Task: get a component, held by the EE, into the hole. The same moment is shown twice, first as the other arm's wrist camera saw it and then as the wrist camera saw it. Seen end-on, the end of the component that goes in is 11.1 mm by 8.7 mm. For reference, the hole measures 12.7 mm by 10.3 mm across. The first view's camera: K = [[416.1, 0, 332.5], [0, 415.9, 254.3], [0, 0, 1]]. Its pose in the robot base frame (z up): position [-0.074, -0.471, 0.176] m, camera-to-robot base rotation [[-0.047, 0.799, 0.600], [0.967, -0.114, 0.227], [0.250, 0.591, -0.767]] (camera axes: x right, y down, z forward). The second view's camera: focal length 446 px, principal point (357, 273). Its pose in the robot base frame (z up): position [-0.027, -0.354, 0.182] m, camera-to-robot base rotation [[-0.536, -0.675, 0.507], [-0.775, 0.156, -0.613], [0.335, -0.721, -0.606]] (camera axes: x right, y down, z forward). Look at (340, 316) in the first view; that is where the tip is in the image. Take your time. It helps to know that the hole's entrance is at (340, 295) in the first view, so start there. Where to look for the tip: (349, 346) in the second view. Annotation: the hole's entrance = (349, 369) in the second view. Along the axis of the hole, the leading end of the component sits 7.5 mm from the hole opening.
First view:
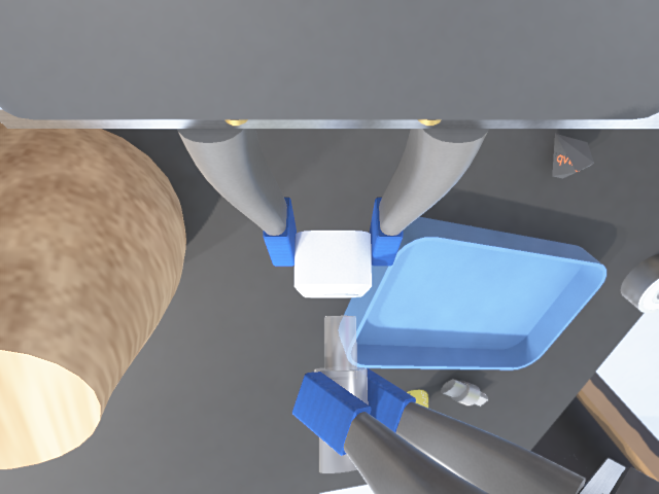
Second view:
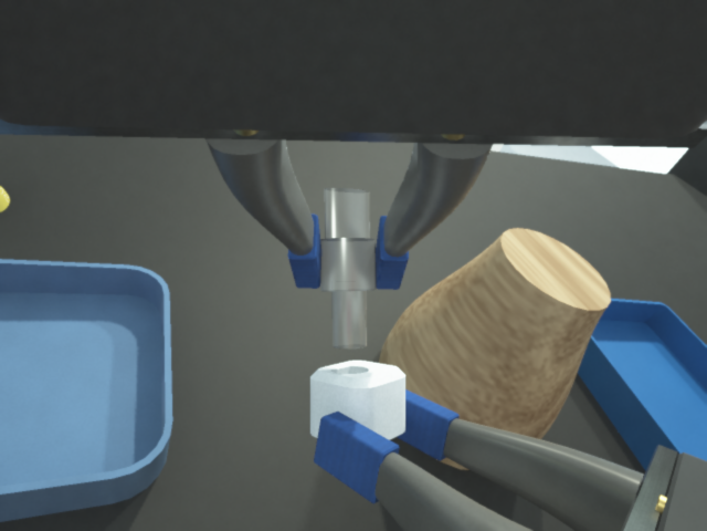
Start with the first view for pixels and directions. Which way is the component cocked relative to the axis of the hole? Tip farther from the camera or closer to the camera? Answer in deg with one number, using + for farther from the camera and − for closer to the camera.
-1
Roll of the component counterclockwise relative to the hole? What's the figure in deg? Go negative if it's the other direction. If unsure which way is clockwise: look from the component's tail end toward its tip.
-22
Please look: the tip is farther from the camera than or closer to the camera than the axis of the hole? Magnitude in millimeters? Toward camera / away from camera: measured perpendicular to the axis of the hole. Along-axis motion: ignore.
0 mm
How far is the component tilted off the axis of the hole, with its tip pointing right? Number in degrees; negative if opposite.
0
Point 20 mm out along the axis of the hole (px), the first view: (340, 352)
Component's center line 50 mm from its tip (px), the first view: (342, 466)
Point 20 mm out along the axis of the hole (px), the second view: (349, 307)
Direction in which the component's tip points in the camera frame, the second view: [0.02, 1.00, 0.00]
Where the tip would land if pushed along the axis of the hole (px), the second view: (349, 369)
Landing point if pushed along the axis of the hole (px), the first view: (340, 295)
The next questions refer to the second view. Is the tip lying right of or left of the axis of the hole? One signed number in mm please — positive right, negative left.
0
